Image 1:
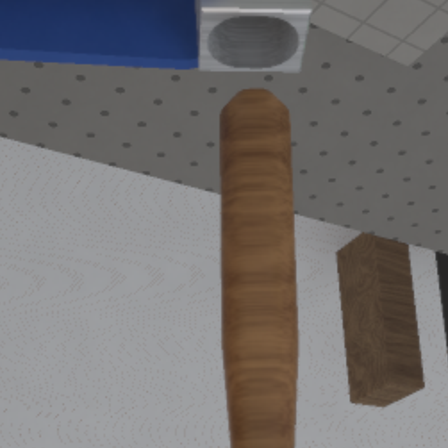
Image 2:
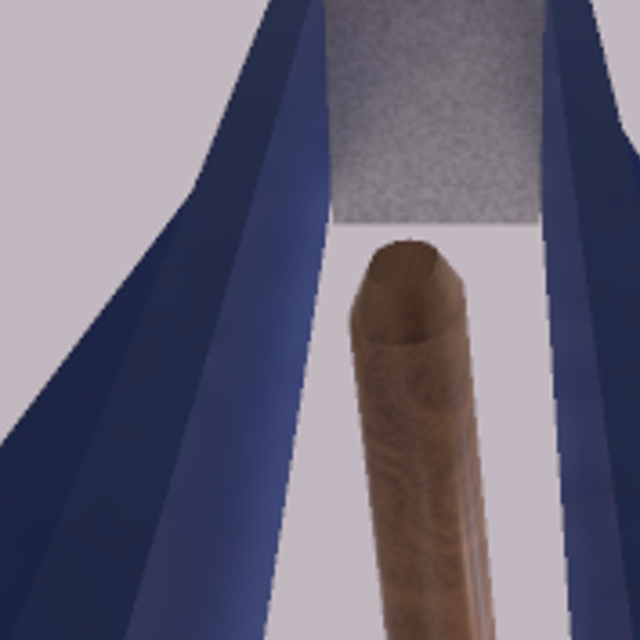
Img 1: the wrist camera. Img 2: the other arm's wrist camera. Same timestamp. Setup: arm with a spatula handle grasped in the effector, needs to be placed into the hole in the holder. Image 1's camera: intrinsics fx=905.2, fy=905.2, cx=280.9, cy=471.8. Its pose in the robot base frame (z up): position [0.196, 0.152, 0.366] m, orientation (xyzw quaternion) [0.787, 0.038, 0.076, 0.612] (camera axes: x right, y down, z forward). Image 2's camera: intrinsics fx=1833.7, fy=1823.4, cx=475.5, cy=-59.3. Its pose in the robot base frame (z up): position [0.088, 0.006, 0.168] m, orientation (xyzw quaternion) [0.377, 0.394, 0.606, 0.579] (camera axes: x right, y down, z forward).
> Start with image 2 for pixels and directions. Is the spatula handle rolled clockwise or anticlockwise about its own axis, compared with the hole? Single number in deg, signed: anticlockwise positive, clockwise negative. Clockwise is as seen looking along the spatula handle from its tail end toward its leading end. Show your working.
Across its leading end, its midline runs from (369, 263) to (436, 263)
Matched to the hole, that would run from (369, 265) to (436, 261)
So it's rolled about 7° anticlockwise
Final answer: 7
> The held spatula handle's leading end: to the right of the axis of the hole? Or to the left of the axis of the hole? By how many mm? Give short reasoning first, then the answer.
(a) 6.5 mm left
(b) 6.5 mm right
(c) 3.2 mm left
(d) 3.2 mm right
Leading end at (403, 263), hole at (438, 164)
Gap along the axis ≈ 9.8 mm
Pushed straight in, it lands at (401, 165)
Its miss has a component of 37.5 px to the left
Scale that way ≈ 11.87 px/mm
Offset = 37.5 / 11.87 = 3.2 mm
Final answer: c
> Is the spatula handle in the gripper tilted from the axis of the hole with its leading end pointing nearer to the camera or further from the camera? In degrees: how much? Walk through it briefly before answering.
Leading end at (403, 263)
30 mm back along its center line: (432, 544)
If it were straight, that would be at (408, 534)
The difference has a component of 11.6 px nearer to the camera
At about 7.54 px/mm, that's 11.6 / 7.54 = 1.5 mm
Its tail end leans asin(1.5 / 30) = 3° that way, so its leading end points further from the camera
Final answer: further, 3°
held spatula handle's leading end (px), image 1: (254, 99)
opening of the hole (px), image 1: (253, 43)
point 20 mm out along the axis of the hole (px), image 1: (260, 137)
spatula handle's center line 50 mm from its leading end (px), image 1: (260, 340)
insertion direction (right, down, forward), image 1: [-0.07, -0.97, 0.24]
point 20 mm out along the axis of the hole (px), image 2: (440, 358)
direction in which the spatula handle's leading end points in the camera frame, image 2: [-0.08, -0.93, -0.36]
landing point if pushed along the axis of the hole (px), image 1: (251, 54)
